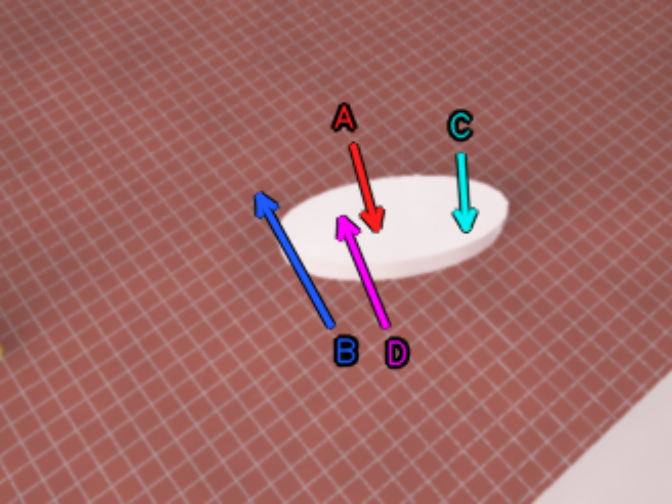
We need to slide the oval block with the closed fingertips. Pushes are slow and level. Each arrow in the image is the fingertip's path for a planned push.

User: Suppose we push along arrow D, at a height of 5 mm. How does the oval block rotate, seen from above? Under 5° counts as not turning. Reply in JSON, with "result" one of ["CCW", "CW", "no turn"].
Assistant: {"result": "CW"}
